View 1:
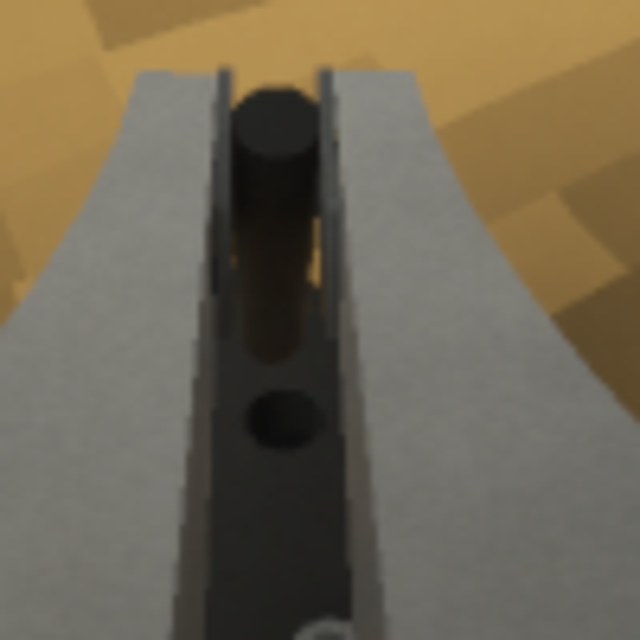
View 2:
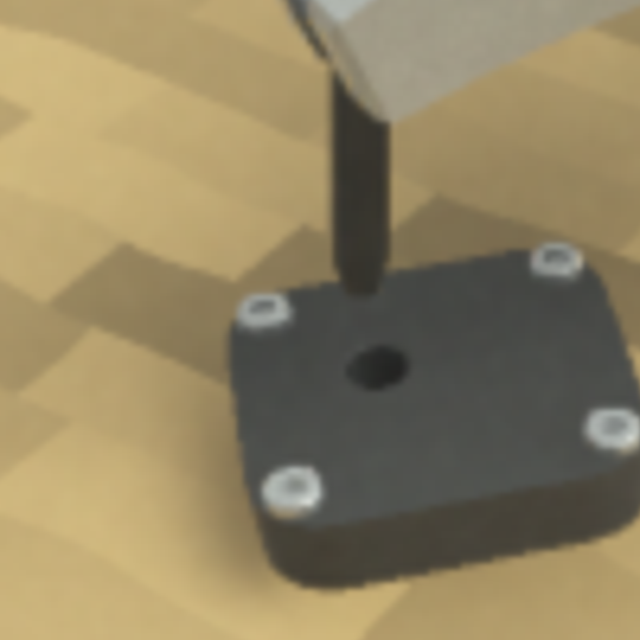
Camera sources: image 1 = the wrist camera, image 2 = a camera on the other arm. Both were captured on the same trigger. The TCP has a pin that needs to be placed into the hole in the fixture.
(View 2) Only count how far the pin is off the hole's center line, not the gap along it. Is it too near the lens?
Yes
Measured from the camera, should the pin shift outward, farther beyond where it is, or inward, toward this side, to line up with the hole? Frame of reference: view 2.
Outward
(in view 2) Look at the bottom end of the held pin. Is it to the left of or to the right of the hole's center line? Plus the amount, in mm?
Left, 0.3 mm
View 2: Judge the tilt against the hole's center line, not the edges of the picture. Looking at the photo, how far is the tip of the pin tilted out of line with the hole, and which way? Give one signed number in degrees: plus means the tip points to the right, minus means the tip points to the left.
-9°
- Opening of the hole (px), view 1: (284, 417)
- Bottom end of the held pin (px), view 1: (271, 344)
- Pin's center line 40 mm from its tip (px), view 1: (276, 149)
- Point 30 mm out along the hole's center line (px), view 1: (283, 259)
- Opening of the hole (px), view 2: (377, 365)
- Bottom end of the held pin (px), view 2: (360, 286)
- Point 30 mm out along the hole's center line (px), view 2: (340, 166)
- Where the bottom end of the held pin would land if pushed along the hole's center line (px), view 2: (376, 373)
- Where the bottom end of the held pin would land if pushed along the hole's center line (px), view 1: (272, 412)
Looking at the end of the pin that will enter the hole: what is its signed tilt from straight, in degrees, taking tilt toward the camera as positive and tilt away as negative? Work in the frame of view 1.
-9°
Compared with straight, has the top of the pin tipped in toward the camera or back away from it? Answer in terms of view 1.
It has tipped 9 degrees in toward the camera.
